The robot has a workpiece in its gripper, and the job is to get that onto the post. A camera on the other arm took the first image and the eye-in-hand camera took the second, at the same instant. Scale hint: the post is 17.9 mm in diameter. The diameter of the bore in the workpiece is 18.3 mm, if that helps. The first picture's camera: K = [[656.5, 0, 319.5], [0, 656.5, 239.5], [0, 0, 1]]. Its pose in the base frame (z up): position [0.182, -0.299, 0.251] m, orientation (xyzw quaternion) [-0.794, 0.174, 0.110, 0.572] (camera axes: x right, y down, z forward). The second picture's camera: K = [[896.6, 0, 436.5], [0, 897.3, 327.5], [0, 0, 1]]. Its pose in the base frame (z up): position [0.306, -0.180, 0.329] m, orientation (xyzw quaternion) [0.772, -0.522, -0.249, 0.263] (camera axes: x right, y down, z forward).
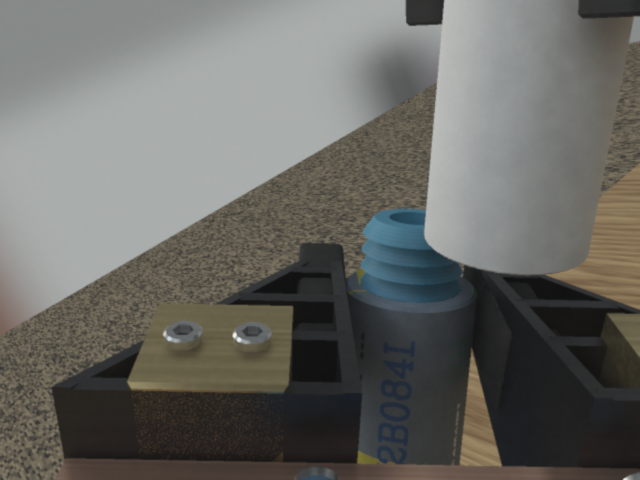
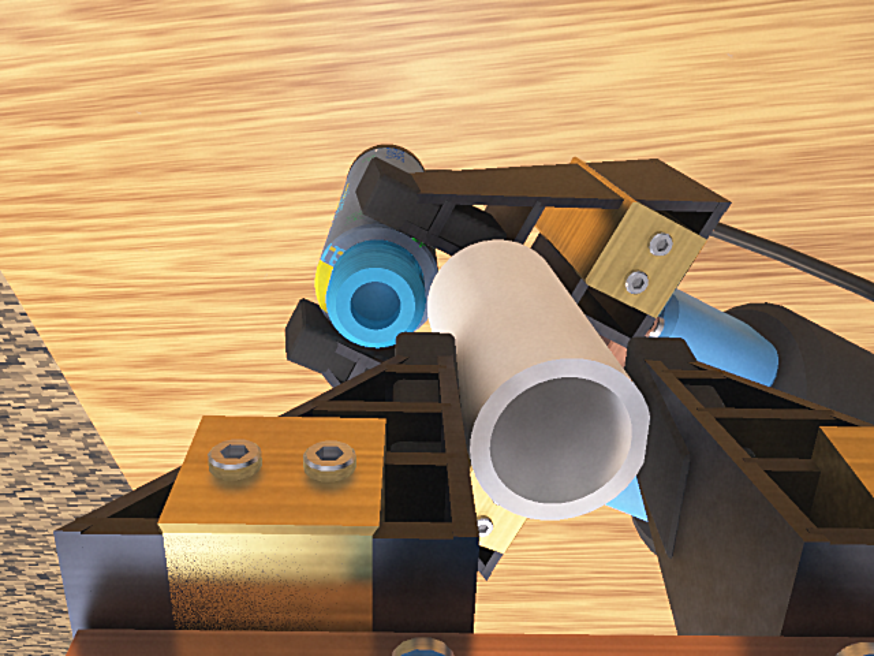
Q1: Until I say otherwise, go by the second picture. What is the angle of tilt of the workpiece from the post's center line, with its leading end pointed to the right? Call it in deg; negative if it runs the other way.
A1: -5
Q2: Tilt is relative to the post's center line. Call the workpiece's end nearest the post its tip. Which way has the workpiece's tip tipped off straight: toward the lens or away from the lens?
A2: Toward the lens, by 4°.
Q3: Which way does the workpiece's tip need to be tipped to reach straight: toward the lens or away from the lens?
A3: Away from the lens, by 4°.
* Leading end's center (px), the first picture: (504, 241)
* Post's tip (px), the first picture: (414, 218)
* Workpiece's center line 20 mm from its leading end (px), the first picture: (522, 106)
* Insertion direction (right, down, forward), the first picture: [-0.03, 0.96, 0.28]
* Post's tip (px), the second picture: (375, 305)
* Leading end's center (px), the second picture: (493, 303)
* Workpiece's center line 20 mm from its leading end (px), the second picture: (516, 350)
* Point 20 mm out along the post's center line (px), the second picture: (371, 346)
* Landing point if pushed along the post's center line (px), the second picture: (492, 300)
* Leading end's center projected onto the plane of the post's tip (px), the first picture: (503, 250)
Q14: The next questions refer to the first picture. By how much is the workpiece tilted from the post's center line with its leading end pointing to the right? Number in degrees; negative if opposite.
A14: -1
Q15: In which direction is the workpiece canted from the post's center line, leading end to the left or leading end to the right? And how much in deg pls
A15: 1° left
